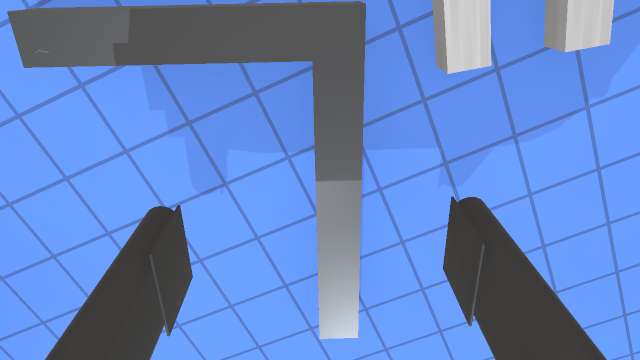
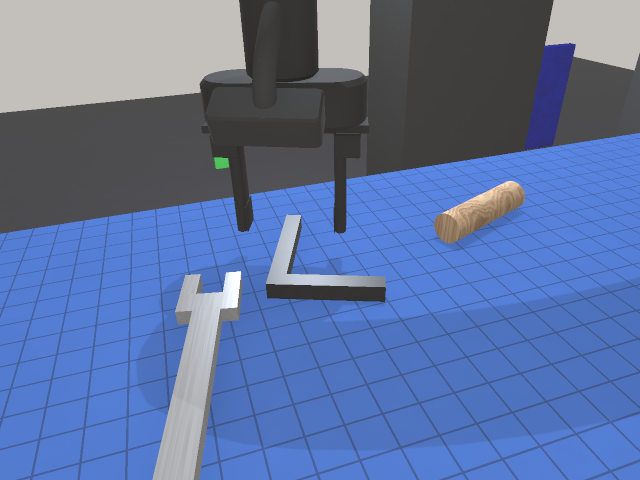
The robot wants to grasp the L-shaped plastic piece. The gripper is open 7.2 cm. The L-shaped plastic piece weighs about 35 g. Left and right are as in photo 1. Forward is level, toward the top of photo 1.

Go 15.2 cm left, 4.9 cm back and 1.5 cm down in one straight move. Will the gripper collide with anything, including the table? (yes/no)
yes
